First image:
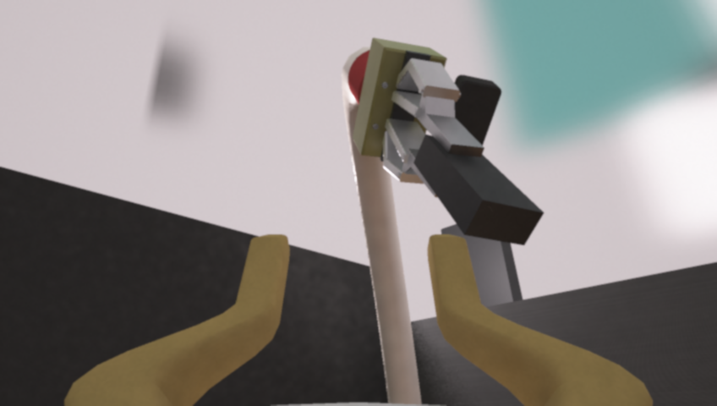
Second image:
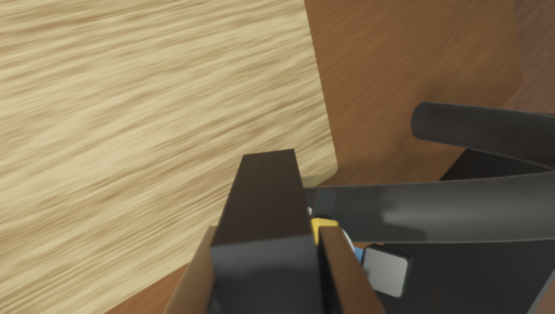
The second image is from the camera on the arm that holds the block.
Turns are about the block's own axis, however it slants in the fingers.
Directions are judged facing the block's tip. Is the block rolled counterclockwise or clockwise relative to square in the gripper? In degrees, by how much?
Clockwise, 7°

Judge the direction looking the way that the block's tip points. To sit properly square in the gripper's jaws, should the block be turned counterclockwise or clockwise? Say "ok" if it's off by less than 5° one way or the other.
Clockwise
